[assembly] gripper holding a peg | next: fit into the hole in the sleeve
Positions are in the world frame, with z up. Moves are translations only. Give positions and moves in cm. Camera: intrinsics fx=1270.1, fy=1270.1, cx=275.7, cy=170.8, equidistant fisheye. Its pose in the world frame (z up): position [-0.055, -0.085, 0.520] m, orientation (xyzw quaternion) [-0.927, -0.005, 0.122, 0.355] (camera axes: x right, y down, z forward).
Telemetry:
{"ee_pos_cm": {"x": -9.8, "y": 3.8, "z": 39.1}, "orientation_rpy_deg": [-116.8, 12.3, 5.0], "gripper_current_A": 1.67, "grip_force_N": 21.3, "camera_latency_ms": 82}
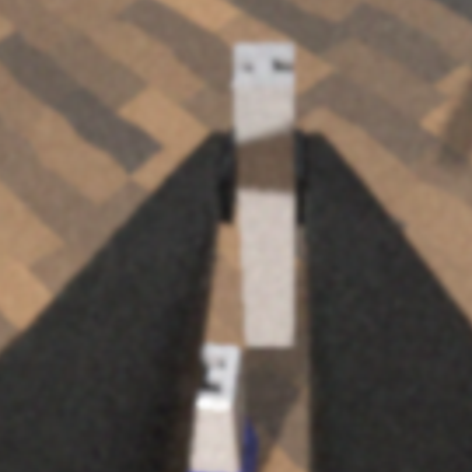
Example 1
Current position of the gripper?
{"x": -9.8, "y": 3.8, "z": 39.1}

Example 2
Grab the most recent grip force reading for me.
21.3 N
